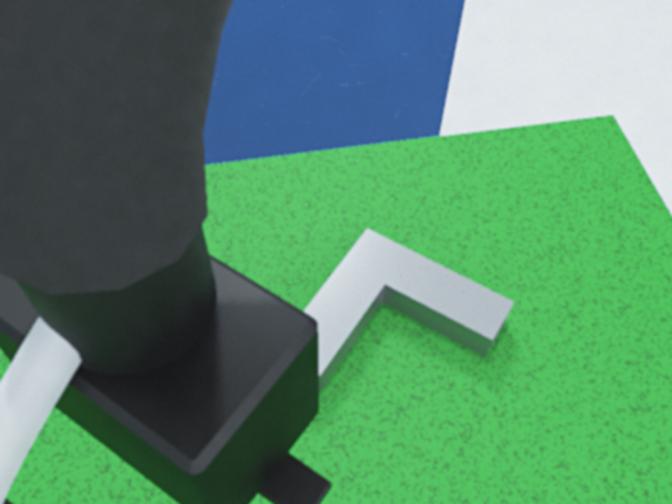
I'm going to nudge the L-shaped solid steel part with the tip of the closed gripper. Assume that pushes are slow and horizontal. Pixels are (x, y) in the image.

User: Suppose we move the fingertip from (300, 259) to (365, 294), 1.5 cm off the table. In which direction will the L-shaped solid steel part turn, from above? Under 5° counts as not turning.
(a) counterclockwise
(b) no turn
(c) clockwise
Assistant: b
